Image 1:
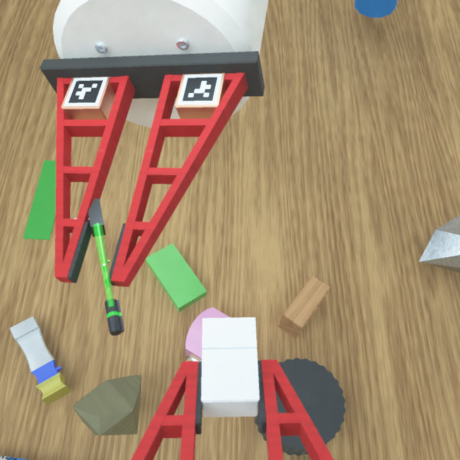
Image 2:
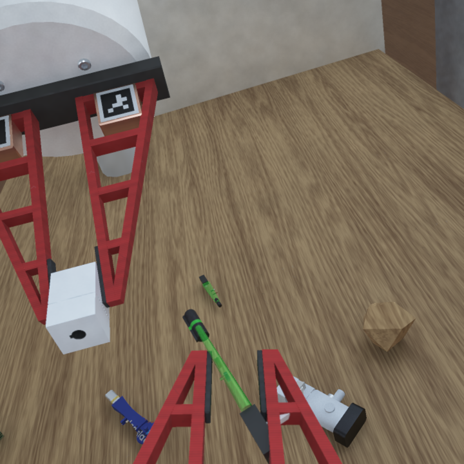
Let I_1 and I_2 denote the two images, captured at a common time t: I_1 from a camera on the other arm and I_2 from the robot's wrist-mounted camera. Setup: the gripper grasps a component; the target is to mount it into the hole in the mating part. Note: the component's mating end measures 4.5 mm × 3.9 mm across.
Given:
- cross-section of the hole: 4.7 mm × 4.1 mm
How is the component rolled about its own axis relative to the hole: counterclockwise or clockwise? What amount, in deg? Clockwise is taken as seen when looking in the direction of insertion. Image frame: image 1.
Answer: 6° counterclockwise

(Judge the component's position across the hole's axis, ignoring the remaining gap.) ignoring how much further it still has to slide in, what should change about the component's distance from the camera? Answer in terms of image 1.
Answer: make it closer

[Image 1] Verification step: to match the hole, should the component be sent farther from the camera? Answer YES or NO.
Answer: NO

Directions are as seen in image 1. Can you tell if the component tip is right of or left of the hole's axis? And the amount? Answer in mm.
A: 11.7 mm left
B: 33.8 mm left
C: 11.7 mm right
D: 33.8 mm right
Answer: B

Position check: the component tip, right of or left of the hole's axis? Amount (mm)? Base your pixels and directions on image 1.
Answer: 33.8 mm left

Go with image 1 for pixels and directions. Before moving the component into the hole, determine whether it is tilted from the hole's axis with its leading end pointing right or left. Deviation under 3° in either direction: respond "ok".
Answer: Right

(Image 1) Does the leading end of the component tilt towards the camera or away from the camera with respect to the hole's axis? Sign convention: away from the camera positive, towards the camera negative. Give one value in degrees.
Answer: -2
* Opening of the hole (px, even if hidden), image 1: [229, 328]
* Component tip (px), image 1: [116, 333]
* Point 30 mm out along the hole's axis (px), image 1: [227, 245]
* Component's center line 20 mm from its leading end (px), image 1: [106, 278]
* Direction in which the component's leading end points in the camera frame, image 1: [0.28, 0.77, -0.57]
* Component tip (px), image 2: [189, 313]
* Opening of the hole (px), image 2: [78, 334]
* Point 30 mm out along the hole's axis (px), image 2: [75, 422]
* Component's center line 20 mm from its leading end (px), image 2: [216, 358]
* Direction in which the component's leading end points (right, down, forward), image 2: [-0.45, -0.53, 0.72]
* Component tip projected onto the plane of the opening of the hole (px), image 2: [189, 311]
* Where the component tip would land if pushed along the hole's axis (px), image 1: [116, 334]

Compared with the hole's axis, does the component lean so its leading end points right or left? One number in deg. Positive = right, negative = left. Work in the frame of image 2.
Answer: -15

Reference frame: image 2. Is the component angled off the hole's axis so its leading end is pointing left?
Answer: Yes

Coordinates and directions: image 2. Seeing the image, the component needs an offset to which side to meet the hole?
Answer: The left

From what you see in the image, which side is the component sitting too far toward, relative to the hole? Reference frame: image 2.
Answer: The right

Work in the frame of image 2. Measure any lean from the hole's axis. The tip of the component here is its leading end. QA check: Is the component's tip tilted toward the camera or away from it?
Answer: The tip is tilted 4° away from the camera.

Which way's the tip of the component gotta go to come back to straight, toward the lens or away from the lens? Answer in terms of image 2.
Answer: Toward
